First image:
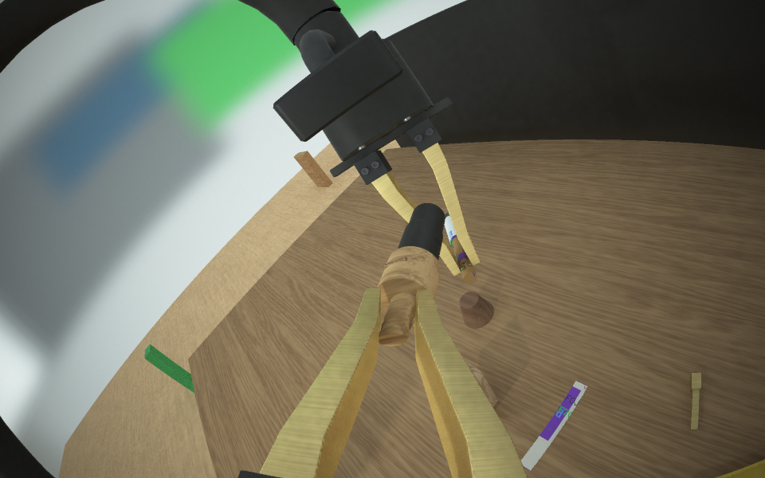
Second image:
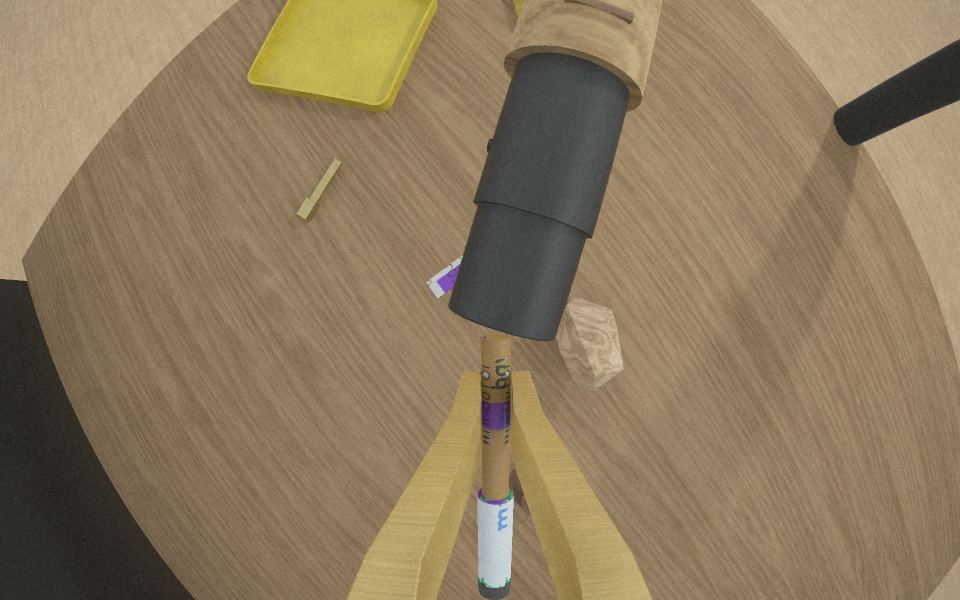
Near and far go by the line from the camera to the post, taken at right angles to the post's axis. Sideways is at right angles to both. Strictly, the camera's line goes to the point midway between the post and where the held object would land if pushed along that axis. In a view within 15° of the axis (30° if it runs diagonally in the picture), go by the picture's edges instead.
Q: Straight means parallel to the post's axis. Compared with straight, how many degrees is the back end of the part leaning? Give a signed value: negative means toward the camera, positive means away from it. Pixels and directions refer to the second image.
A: +4°

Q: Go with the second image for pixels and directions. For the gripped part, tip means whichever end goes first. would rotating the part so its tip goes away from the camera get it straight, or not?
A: yes

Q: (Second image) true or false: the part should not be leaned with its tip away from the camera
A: false

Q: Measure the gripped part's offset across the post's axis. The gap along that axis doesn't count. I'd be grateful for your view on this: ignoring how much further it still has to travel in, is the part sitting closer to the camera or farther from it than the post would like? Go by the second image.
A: closer

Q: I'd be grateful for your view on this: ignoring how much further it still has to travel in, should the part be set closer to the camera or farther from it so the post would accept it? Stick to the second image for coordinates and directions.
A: farther

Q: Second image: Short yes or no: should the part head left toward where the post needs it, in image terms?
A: Yes

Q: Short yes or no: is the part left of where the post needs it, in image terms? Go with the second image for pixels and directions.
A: No

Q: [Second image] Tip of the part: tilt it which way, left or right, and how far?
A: 17° to the right

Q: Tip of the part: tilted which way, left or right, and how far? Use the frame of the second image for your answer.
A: 17° to the left

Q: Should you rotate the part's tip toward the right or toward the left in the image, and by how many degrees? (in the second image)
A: Toward the right, 17°
